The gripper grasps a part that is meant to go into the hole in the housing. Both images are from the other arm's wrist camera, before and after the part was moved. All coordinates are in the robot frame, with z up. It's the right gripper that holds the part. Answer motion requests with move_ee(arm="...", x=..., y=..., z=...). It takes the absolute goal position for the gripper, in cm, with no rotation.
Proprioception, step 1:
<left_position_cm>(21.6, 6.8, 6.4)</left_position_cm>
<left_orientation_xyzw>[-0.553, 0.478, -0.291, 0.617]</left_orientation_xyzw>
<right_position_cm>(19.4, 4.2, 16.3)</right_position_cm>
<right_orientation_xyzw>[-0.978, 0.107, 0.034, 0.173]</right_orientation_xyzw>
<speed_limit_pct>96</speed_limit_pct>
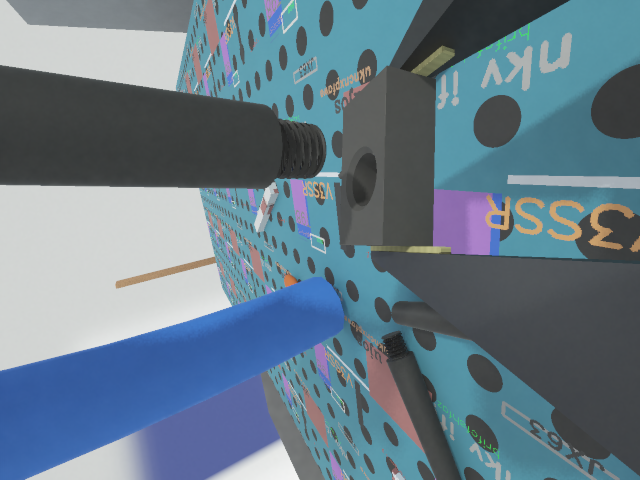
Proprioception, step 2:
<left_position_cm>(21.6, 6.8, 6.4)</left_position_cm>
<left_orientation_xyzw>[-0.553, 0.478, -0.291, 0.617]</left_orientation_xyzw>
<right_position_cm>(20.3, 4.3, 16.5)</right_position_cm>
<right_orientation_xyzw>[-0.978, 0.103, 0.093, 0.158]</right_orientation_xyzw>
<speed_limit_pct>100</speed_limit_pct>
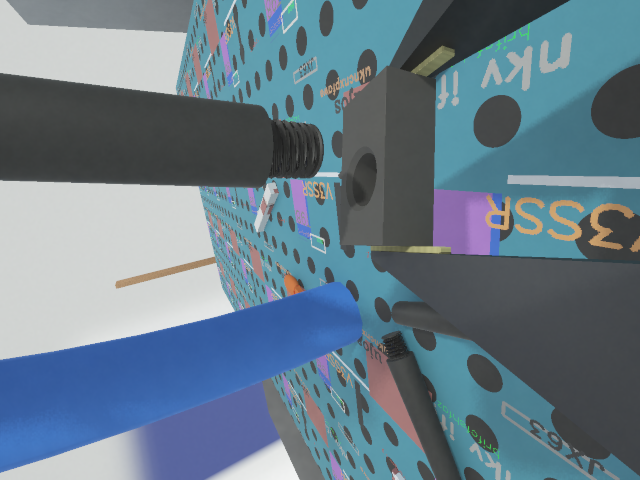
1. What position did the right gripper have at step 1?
(19.4, 4.2, 16.3)
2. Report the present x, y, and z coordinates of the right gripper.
(20.3, 4.3, 16.5)
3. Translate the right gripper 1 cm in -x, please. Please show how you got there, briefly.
Now at (20.3, 4.3, 16.5)
Move by (-1.0, 0.0, 0.0)
x: 20.3 - 1.0 = 19.3
y: 4.3 + 0.0 = 4.3
z: 16.5 + 0.0 = 16.5
Answer: move_ee(arm="right", x=19.3, y=4.3, z=16.5)
